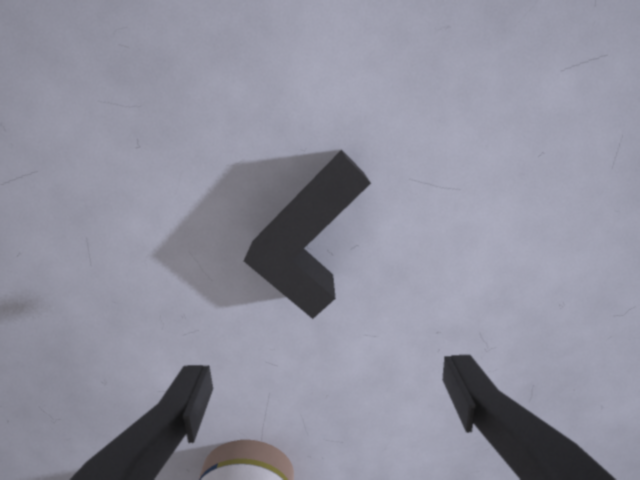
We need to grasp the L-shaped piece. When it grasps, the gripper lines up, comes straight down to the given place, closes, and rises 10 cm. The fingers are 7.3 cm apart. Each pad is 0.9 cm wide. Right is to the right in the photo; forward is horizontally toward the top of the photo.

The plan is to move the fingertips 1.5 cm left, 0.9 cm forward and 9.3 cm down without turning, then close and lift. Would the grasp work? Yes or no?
Yes
